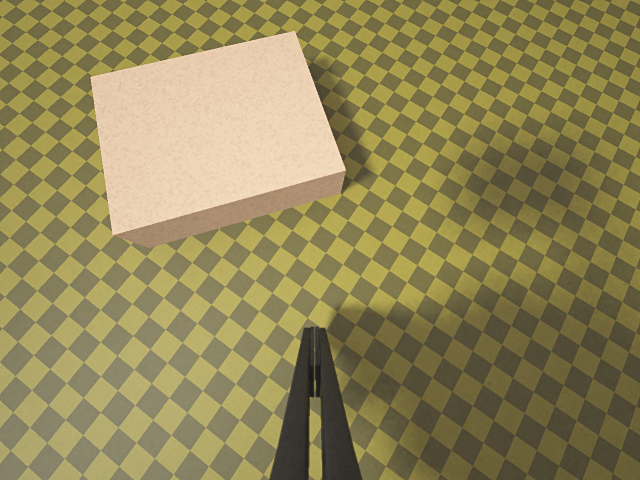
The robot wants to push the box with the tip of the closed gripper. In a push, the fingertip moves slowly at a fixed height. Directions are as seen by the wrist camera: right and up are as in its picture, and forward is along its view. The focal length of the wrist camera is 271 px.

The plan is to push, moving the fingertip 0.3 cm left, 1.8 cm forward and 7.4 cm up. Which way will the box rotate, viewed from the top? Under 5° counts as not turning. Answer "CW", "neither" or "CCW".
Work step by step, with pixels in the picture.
The push goes from (314, 341) to (308, 149).
In the picture, it goes mostly up.
The center of mass is at (222, 138).
The push's line passes right of the center of mass.
Pushing up, right of the center of mass, turns it counterclockwise.
Answer: CCW
